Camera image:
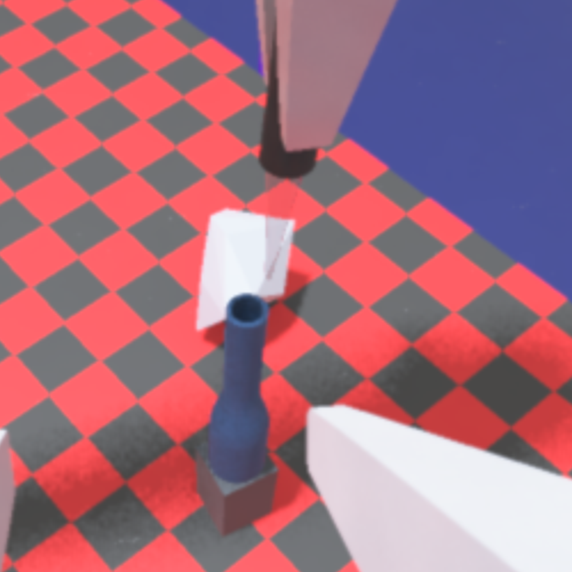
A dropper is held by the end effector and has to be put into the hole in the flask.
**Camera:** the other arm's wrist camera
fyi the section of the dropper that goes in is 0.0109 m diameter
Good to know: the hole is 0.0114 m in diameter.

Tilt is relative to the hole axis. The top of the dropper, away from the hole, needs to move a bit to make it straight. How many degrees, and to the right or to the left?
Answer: 3° to the left
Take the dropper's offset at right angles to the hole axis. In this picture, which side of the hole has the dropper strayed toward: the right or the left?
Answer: It has strayed toward the right.
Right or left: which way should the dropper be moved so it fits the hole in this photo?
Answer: left
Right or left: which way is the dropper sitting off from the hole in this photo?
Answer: right
